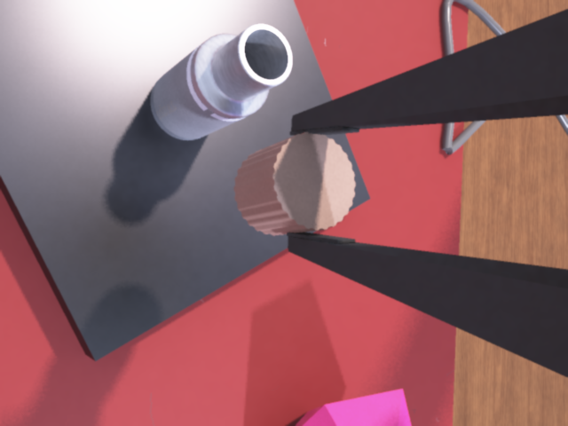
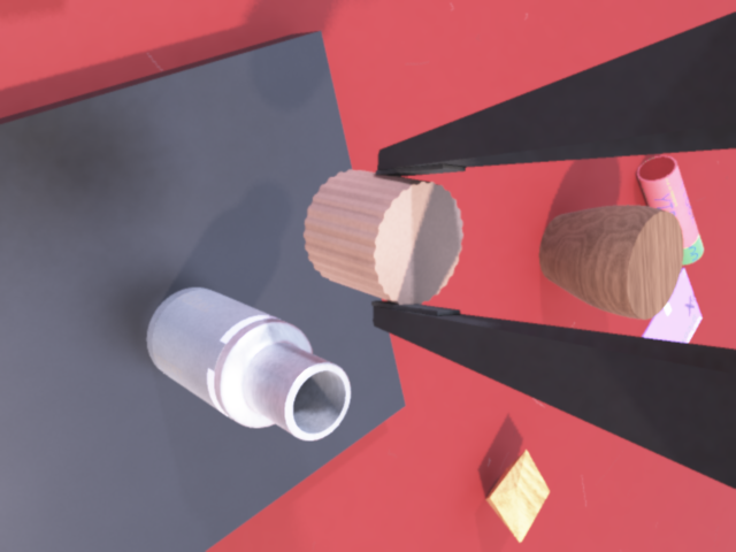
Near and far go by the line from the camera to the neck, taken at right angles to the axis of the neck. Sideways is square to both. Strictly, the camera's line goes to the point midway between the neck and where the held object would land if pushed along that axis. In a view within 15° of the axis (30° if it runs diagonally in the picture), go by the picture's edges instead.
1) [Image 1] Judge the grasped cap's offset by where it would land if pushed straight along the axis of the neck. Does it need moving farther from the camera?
Yes.

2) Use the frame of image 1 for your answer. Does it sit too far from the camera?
No.

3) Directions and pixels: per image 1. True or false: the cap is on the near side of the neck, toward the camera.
True

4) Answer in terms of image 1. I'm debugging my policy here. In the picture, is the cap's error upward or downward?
Downward

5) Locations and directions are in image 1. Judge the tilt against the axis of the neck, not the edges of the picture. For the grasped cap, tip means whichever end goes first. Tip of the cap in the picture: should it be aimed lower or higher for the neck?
higher

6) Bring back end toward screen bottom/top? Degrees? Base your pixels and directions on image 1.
Toward screen bottom, 2°

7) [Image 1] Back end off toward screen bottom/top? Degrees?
Toward screen top, 2°
